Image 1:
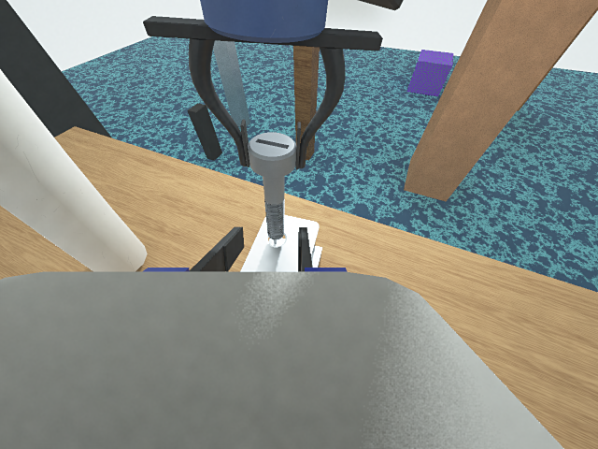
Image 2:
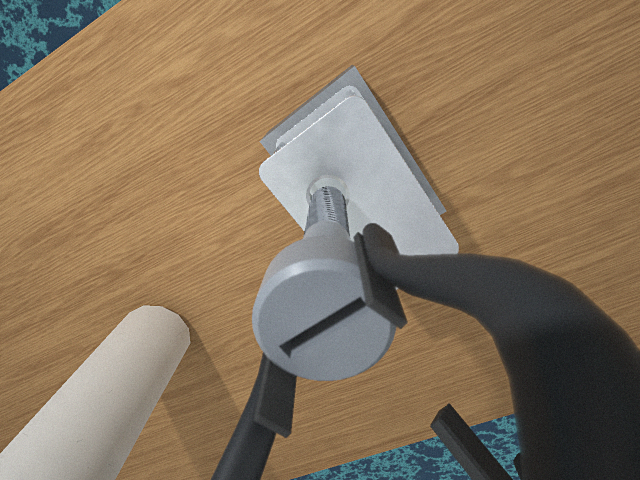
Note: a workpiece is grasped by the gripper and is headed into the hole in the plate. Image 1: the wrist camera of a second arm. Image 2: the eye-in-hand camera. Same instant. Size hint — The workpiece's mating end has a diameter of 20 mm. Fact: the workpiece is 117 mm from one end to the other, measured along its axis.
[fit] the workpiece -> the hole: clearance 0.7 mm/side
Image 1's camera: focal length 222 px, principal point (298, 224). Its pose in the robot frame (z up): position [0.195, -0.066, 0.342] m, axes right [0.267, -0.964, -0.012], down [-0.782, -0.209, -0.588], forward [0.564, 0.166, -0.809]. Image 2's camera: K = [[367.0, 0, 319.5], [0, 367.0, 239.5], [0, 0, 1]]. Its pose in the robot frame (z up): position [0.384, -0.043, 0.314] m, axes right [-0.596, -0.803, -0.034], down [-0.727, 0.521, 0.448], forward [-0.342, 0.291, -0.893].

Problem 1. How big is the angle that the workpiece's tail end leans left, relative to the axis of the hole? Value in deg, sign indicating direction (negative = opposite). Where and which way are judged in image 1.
-4
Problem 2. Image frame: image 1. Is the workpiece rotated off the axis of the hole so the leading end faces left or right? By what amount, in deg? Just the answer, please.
left, 4°
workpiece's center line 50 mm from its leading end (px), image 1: (274, 204)
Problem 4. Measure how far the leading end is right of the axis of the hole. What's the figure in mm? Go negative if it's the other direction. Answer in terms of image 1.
0.0
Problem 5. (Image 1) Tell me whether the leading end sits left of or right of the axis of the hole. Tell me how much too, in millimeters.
0.0 mm
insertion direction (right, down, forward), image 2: [0.03, -0.45, 0.89]
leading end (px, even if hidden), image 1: (275, 233)
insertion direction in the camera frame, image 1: [0.01, 0.59, 0.81]
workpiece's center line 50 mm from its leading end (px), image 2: (326, 235)
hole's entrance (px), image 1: (276, 238)
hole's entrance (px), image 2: (327, 196)
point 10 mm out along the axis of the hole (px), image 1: (275, 233)
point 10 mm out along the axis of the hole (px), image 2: (327, 202)
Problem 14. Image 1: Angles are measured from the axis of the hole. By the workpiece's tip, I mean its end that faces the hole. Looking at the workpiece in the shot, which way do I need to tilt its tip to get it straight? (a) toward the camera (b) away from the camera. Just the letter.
b
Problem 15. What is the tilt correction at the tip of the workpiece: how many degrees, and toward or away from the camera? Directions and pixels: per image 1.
2° away from the camera
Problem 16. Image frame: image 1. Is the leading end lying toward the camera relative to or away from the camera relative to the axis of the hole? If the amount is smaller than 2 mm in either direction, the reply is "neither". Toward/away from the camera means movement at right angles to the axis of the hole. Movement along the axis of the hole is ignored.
neither
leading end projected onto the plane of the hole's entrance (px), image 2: (328, 196)
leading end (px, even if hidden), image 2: (328, 203)
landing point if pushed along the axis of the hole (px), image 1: (276, 238)
